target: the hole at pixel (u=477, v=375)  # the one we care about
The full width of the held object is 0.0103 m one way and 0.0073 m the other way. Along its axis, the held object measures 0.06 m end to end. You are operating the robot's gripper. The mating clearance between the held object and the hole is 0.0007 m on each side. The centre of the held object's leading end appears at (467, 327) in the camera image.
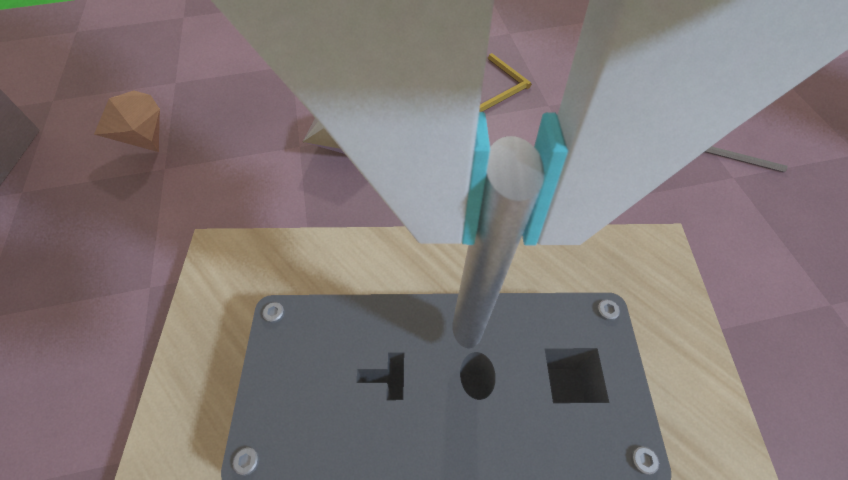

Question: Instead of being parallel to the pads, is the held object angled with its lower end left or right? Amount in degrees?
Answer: 0 degrees
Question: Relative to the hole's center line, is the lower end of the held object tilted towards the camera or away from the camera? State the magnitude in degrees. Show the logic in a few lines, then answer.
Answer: Lower end at (467, 327)
50 mm back along its center line: (501, 212)
If it were straight, that would be at (491, 199)
The difference has a component of 10.1 px towards the camera
At about 5.47 px/mm, that's 10.1 / 5.47 = 1.8 mm
Its top leans asin(1.8 / 50) = 2° that way, so its lower end points away from the camera
Answer: away, 2 degrees
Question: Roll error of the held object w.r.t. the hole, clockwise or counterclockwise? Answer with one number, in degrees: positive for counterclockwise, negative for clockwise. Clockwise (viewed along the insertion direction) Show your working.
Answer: Across its lower end, its midline runs from (452, 326) to (482, 327)
Matched to the hole, that would run from (452, 327) to (482, 327)
So it's rolled about 1° clockwise
Answer: -1
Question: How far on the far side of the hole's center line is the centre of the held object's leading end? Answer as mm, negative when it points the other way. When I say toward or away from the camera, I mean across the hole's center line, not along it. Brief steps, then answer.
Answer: Lower end at (467, 327), hole at (477, 375)
Gap along the axis ≈ 9.8 mm
Pushed straight in, it lands at (465, 341)
Its miss has a component of 29.0 px away from the camera
Scale that way ≈ 3.88 px/mm
Offset = 29.0 / 3.88 = 7.5 mm
Answer: 7.5
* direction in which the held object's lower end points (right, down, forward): [0.00, 0.51, 0.86]
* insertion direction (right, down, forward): [0.02, 0.55, 0.84]
